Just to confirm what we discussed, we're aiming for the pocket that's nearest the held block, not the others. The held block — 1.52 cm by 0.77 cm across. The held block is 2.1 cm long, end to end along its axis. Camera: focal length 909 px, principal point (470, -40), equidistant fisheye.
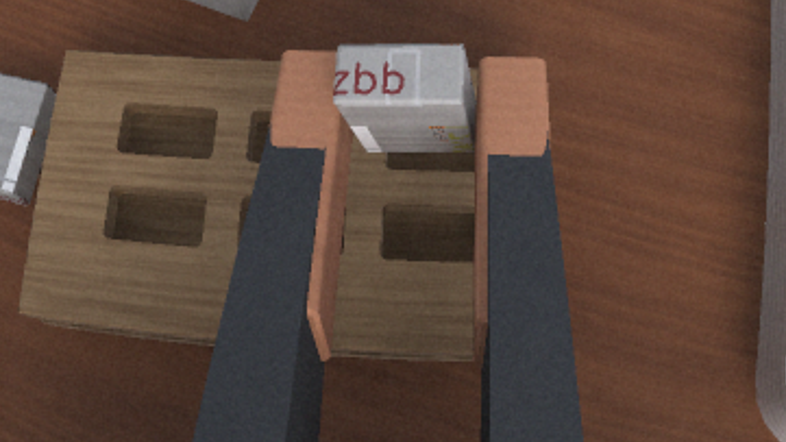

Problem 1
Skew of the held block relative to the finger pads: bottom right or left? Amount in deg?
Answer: Right, 6°

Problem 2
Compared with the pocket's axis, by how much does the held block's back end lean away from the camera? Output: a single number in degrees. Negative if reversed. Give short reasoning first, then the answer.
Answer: Bottom at (421, 127)
20 mm back along its center line: (399, 76)
If it were straight, that would be at (418, 69)
The difference has a component of 6.1 px toward the camera
At about 7.77 px/mm, that's 6.1 / 7.77 = 0.8 mm
Its back end leans asin(0.8 / 20) = 2° that way, so its bottom points away from the camera
=> -2

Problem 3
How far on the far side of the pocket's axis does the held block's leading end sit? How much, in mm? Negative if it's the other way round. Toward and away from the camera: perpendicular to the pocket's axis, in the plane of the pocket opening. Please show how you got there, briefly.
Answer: Bottom at (421, 127), pocket at (438, 144)
Gap along the axis ≈ 15.9 mm
Pushed straight in, it lands at (424, 162)
Its miss has a component of 17.5 px toward the camera
Scale that way ≈ 6.1 px/mm
Offset = 17.5 / 6.1 = 2.9 mm
=> -2.9

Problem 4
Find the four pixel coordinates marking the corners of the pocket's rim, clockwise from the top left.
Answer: (387, 116), (491, 119), (490, 172), (384, 169)

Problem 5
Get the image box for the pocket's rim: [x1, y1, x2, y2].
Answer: [384, 116, 491, 172]

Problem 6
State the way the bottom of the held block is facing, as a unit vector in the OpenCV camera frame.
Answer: [0.08, 0.47, 0.88]

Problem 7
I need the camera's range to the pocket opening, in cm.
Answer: 14.2 cm
